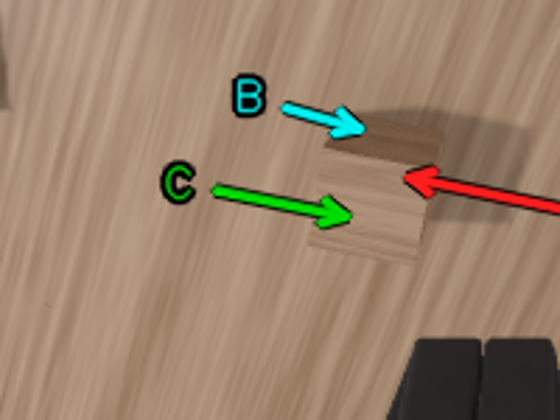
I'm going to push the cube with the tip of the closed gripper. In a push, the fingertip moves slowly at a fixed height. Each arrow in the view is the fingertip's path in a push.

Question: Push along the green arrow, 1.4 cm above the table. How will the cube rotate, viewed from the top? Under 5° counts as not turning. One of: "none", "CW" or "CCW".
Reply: CCW
